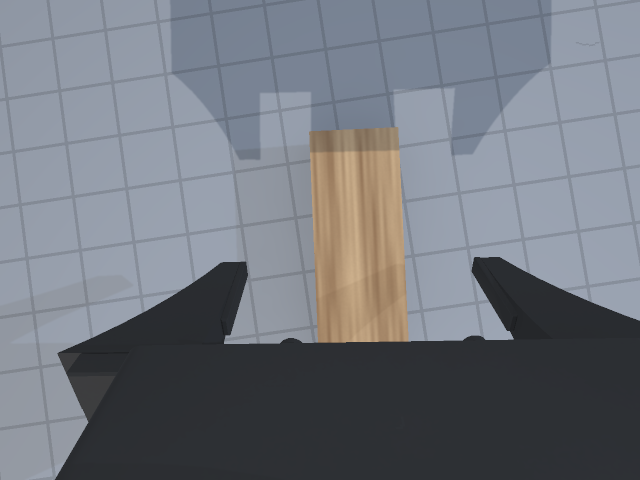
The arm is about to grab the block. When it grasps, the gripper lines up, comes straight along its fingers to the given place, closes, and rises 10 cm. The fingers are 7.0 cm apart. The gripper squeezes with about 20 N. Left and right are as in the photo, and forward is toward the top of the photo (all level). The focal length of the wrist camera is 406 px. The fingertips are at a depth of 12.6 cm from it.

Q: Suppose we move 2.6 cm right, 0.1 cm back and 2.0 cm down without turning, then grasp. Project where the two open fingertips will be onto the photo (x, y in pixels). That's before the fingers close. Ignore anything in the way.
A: (331, 267) and (526, 264)

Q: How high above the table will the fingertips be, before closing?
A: 0.7 cm

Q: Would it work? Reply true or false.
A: false
